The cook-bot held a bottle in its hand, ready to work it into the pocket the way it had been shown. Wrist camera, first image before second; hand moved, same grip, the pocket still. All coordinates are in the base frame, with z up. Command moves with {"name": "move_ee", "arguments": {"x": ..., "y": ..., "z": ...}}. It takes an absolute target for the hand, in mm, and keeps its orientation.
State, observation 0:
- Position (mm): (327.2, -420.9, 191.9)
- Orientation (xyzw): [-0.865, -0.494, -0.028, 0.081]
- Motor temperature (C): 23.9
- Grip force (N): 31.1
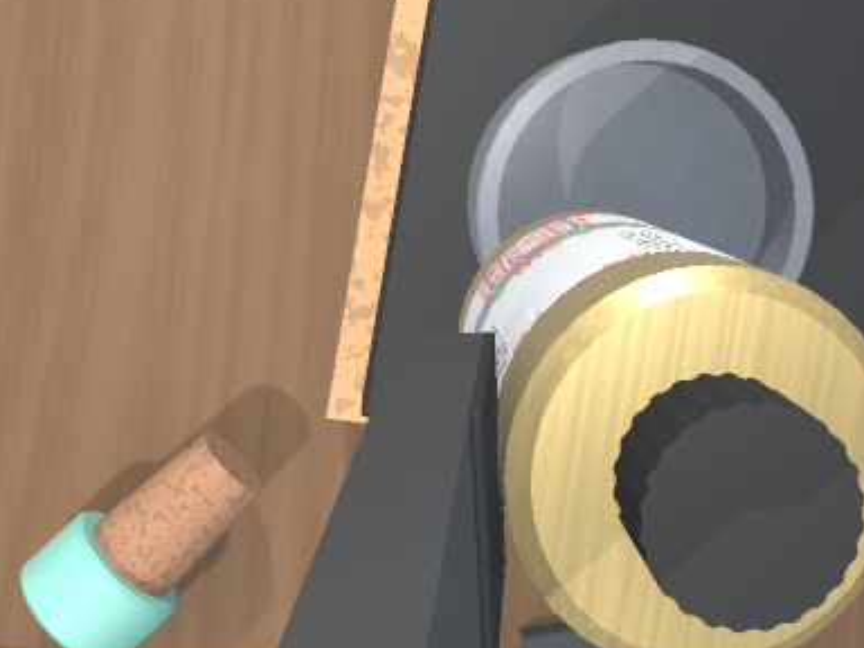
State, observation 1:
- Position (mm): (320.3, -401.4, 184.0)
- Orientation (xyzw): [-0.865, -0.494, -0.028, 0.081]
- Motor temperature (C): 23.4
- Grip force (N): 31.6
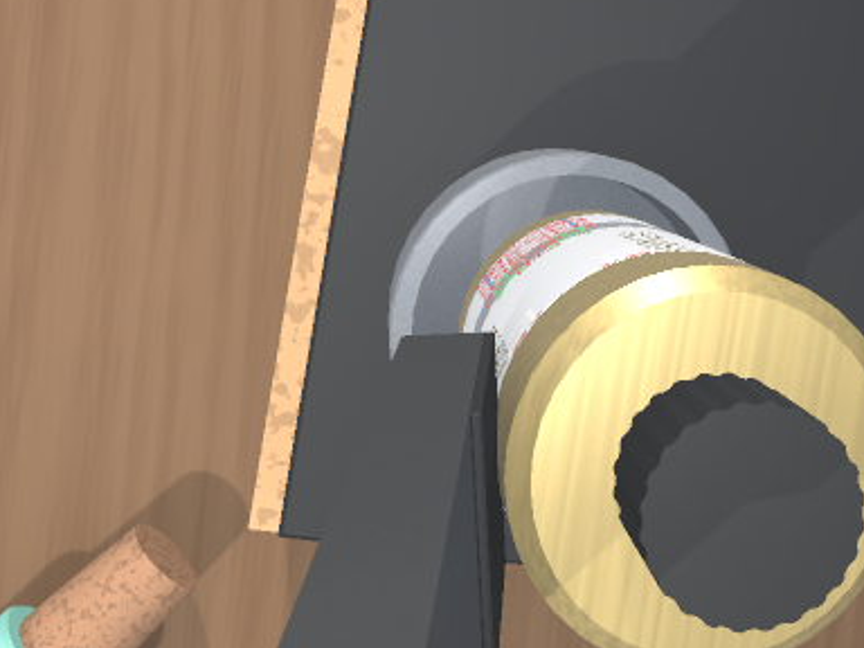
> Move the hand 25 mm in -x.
{"name": "move_ee", "arguments": {"x": 295.3, "y": -401.4, "z": 184.0}}
